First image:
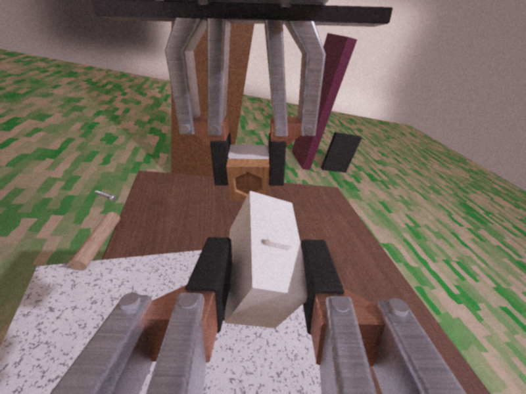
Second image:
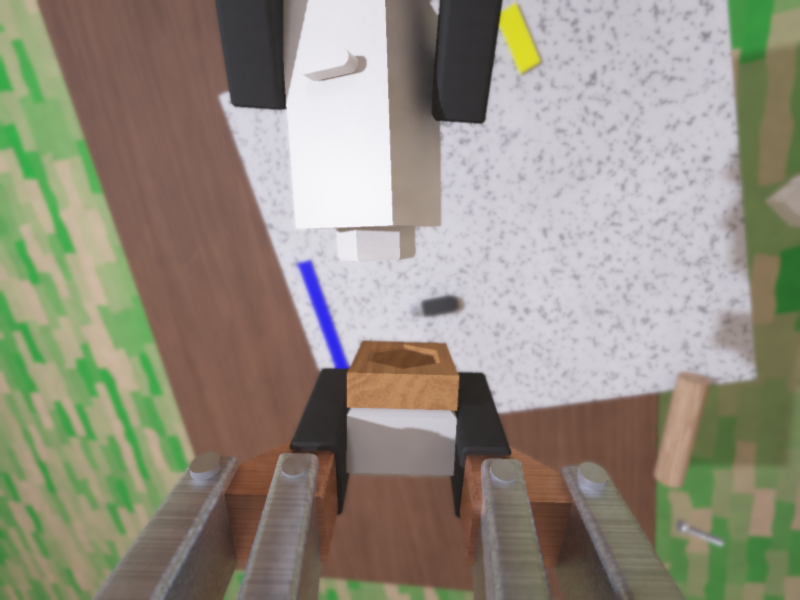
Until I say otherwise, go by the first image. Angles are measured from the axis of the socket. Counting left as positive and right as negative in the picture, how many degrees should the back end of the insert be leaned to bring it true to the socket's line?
3°

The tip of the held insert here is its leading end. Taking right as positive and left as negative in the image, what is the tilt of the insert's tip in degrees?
-3°

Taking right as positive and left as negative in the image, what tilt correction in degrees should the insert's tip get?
3°

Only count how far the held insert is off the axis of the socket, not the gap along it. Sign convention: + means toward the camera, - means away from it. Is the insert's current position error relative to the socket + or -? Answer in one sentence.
The error is +.

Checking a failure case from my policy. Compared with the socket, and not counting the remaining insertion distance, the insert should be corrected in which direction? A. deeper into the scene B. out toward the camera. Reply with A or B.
A

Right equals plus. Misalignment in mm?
5.9 mm

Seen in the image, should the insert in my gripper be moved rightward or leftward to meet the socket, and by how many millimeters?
Leftward, 5.9 mm

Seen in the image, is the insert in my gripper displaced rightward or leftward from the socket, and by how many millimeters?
Rightward, 5.9 mm

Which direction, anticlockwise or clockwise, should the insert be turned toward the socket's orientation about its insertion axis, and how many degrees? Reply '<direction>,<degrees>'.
anticlockwise,23
